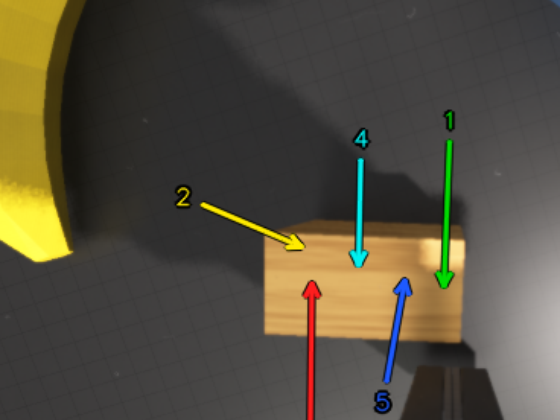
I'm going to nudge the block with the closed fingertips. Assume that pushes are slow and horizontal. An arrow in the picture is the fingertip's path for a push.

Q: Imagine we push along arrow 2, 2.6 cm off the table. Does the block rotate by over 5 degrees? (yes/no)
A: no
